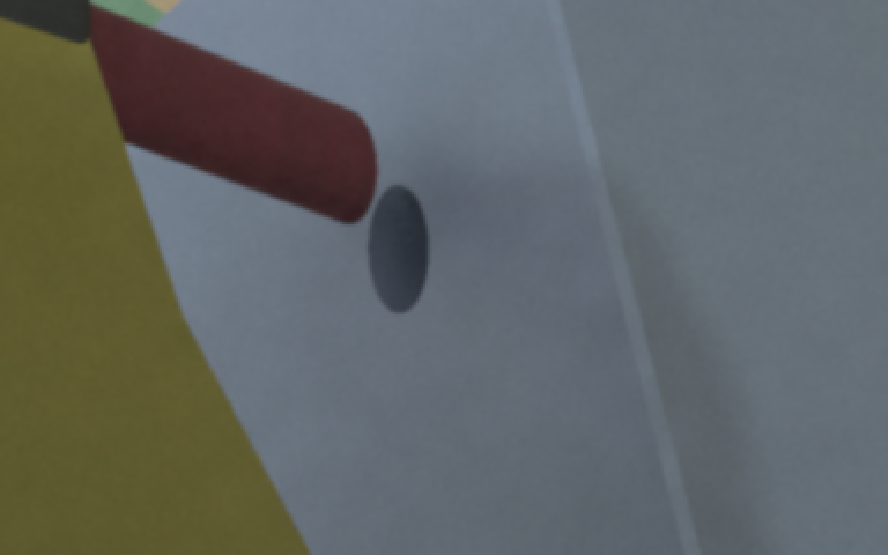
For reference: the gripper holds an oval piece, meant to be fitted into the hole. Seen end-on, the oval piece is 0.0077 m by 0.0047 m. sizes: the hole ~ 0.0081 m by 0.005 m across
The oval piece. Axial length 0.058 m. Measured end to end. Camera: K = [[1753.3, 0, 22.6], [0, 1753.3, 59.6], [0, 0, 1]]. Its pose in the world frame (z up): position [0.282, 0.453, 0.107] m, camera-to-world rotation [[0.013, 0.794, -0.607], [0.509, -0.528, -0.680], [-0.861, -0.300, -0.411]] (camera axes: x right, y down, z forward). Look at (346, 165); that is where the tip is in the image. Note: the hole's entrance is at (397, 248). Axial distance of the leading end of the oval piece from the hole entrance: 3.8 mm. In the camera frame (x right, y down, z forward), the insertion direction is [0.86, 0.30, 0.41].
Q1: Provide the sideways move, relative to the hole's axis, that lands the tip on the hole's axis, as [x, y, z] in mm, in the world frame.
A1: [3.9, -0.9, 0.0]

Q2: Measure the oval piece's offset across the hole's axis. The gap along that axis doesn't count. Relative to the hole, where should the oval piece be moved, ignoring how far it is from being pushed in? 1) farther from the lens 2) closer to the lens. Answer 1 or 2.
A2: 2

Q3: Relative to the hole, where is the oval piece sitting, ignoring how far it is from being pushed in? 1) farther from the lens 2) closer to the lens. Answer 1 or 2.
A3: 1

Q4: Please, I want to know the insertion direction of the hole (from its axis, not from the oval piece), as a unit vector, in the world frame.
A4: [0.00, 0.00, -1.00]

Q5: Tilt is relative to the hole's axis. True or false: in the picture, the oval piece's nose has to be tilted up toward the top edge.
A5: True

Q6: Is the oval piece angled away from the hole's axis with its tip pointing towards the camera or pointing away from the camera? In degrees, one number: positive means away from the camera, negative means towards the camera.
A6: 3

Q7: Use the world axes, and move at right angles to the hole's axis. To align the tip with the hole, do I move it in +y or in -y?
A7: -y

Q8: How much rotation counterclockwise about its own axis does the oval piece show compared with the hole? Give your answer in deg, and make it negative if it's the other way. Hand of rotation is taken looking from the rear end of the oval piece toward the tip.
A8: 5

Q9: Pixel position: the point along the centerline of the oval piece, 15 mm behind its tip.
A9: (135, 83)

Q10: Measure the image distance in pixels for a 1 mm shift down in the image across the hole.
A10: 17.7

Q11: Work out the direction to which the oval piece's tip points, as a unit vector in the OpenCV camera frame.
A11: [0.83, 0.32, 0.46]

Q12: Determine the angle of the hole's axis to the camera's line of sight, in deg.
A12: 52°

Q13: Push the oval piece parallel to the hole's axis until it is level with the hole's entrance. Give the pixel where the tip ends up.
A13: (398, 183)
